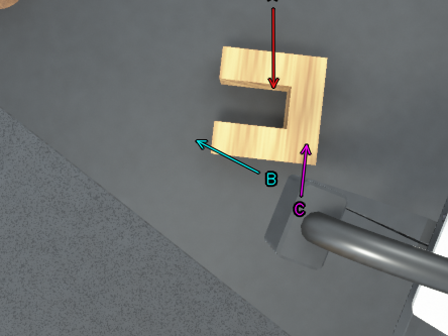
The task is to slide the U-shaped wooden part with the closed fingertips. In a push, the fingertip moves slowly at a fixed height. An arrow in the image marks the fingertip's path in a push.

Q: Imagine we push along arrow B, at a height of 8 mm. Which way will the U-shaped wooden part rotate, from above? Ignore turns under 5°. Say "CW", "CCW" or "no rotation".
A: CW
